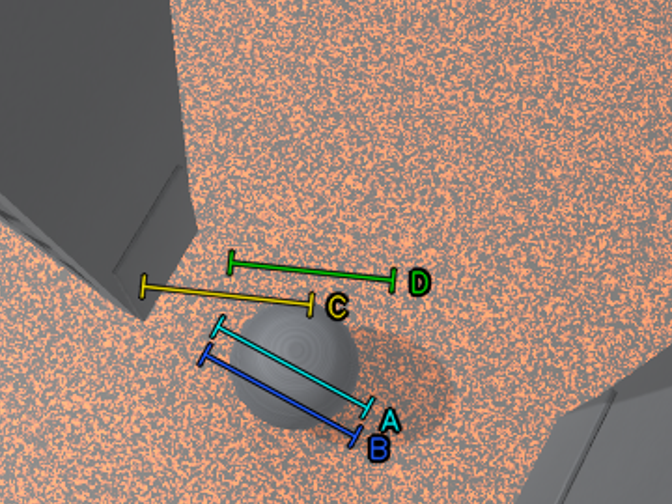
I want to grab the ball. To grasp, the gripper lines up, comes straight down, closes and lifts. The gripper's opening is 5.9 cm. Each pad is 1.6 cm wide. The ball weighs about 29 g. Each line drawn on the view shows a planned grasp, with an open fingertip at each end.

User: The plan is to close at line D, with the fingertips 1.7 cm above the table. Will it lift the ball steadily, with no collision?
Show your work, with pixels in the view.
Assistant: Open fingertips: [230, 262] and [392, 280]
Way in: clear.
Between the pads: nothing. They close 0.6 cm to the side of it.
Answer: No
